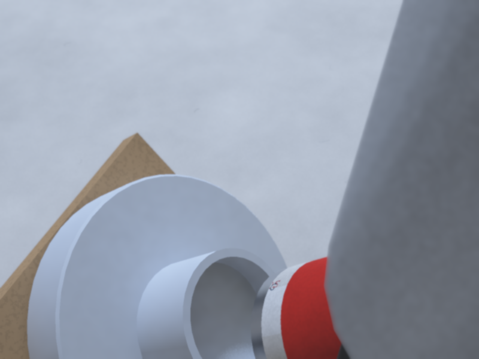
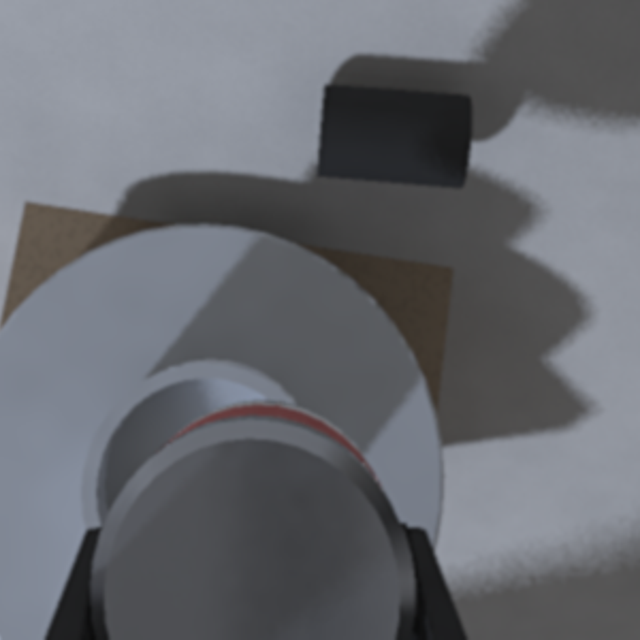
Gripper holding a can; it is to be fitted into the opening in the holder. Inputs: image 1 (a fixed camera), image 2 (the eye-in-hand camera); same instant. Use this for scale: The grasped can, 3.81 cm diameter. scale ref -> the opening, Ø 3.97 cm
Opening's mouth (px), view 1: [241, 319]
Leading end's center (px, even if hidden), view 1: [296, 338]
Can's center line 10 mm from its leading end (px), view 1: [324, 333]
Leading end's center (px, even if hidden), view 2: [262, 526]
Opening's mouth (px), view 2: [204, 489]
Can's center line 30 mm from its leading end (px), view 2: [254, 573]
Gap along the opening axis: 29.0 mm
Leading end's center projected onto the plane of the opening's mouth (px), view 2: [261, 496]
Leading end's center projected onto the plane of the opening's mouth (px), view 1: [227, 347]
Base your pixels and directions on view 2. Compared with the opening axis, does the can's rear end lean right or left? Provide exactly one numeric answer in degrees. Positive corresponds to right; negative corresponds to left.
-2
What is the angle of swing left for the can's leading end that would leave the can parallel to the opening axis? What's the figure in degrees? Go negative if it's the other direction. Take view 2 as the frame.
2
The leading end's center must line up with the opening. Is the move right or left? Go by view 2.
Left
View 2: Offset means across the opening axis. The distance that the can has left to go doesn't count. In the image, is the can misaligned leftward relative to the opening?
No
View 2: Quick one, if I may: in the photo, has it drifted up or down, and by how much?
Down, 1.2 mm
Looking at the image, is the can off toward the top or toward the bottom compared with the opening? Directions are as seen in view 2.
It's off toward the bottom of the image.
